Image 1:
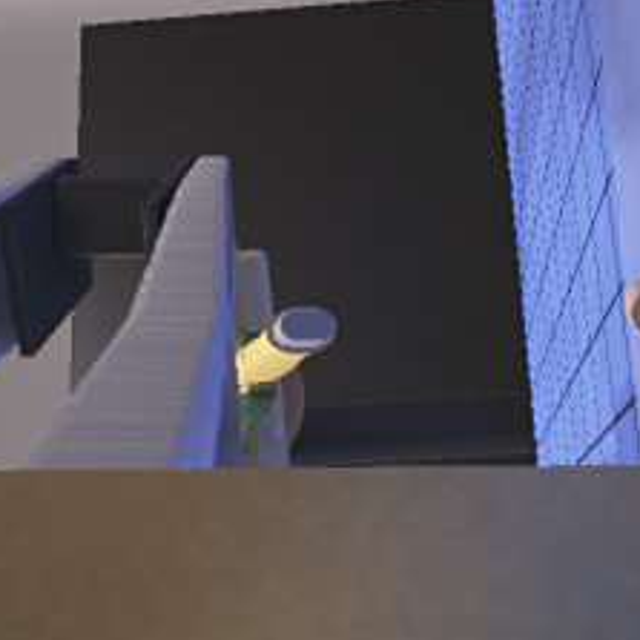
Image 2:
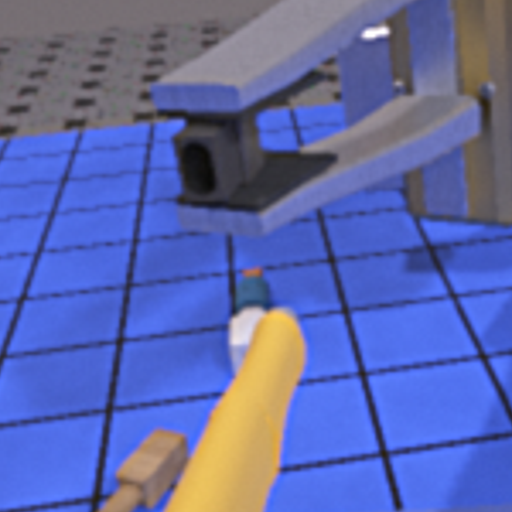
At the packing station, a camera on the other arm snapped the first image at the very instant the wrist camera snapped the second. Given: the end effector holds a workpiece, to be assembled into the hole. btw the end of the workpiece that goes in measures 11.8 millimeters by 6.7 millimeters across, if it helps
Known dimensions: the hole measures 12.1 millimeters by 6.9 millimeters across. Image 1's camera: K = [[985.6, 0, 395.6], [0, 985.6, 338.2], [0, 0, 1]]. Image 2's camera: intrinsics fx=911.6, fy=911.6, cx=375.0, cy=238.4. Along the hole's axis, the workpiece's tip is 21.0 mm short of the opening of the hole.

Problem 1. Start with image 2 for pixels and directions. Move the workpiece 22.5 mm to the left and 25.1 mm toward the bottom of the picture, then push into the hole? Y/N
No. That move goes the wrong way. Swing the workpiece's rear end 9.3 degrees to the left and 14.9 degrees toward the bottom of the picture, pivoting on its leading end. Shift the workpiece 22.5 mm to the left and 25.1 mm toward the top of the picture. Then guide it straight in.
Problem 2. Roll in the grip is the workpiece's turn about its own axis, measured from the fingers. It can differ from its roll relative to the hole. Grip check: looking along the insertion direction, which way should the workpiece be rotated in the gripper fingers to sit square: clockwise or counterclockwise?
Clockwise
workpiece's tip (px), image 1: (307, 324)
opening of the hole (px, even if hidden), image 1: (145, 223)
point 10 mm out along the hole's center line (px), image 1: (157, 226)
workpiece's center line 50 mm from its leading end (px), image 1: (275, 352)
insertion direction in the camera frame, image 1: [0.02, 0.07, -1.00]
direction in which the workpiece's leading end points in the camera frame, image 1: [0.25, -0.13, -0.96]
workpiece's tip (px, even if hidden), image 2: (283, 335)
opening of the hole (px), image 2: (198, 169)
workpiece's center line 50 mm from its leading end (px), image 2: (247, 432)
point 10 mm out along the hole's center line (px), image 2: (181, 186)
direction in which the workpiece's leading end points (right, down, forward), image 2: [0.00, -0.17, 0.99]
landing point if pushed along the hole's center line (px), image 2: (309, 286)
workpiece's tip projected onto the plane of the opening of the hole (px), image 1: (299, 330)
